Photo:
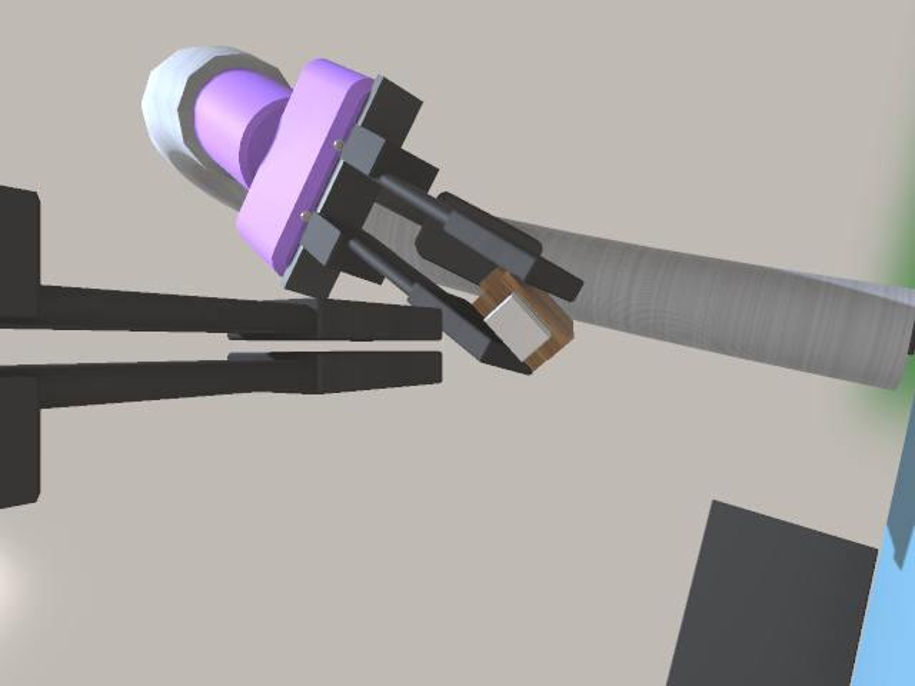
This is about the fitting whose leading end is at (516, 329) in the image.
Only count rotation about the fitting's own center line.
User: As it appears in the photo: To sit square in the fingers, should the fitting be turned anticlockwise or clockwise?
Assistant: Anticlockwise
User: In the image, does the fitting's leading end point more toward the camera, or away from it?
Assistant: Toward
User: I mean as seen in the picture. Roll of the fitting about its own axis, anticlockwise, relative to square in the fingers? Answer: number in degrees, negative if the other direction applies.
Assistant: -18.8
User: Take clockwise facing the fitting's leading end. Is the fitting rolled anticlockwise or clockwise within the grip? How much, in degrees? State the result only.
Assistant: Clockwise, 18.8°
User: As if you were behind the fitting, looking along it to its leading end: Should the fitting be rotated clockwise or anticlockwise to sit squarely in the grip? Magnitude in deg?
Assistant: Clockwise, 18.8°
